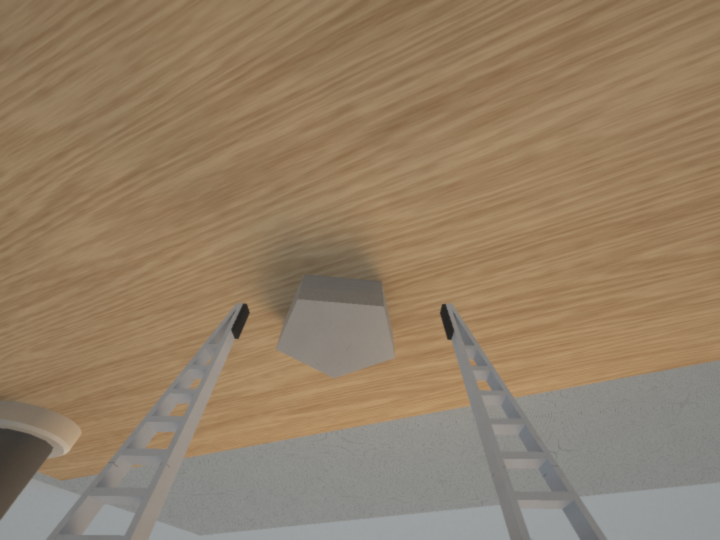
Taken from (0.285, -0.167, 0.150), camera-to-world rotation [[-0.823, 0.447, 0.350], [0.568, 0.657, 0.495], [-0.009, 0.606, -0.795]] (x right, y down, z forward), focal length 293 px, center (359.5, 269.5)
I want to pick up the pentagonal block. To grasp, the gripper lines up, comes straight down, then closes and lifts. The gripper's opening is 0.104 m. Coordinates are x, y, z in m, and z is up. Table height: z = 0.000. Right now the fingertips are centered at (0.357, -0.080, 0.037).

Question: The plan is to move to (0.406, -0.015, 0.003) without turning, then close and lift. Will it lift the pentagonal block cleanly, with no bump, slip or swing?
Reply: No

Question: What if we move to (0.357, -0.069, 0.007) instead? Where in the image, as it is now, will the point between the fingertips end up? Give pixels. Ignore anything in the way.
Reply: (356, 284)

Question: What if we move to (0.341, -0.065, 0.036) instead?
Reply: (383, 311)

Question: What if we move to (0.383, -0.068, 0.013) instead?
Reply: (324, 308)
